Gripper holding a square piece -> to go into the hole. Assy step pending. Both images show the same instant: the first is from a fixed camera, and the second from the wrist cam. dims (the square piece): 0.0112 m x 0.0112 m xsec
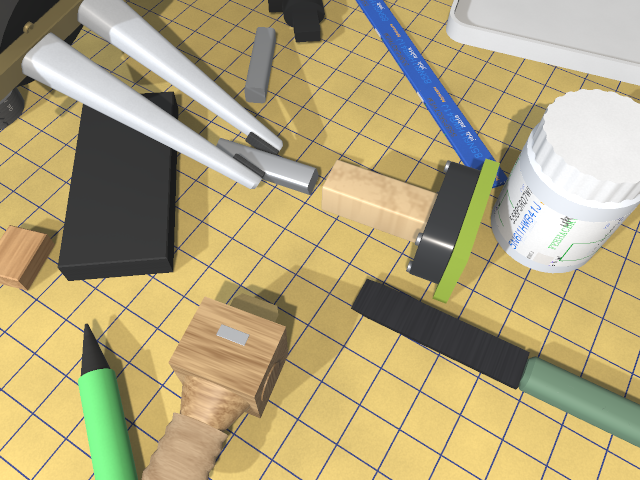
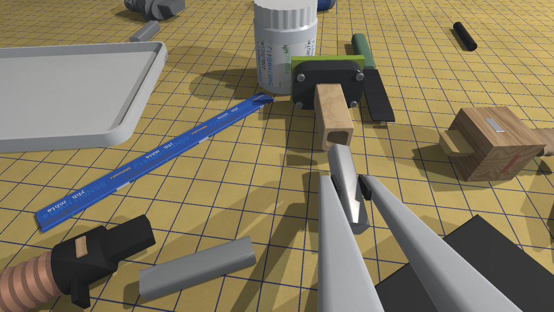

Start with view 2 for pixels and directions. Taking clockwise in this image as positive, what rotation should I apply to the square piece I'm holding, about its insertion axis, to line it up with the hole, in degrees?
-18°
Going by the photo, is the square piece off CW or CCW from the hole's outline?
It's off 18° CW.
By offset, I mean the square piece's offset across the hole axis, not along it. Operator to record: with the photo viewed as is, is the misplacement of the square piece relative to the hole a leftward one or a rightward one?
Leftward
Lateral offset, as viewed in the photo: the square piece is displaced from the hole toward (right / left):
Left
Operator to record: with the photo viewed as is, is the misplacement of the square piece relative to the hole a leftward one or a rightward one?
Leftward
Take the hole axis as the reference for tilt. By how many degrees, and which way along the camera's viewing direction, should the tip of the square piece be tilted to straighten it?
2° away from the camera
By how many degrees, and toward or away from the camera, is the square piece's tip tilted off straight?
2 degrees, toward the camera.
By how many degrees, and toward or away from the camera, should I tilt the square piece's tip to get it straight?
2 degrees, away from the camera.
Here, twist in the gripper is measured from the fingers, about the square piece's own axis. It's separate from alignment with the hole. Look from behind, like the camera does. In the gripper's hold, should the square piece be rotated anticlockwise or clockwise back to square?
It should be rotated anticlockwise by 18 degrees.
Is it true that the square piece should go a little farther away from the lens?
No
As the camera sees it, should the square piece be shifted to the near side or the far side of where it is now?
the near side
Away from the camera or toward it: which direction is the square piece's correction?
Toward the camera.
